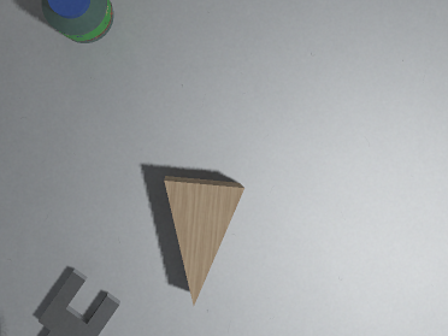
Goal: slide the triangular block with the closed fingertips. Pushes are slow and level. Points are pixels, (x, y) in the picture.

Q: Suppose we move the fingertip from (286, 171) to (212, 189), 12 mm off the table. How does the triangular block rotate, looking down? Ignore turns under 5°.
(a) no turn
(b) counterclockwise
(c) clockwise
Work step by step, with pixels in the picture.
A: In the picture, it goes mostly left.
The center of mass is at (199, 220).
The push's line passes above the center of mass.
Pushing left, above the center of mass, turns it counterclockwise.
Answer: b
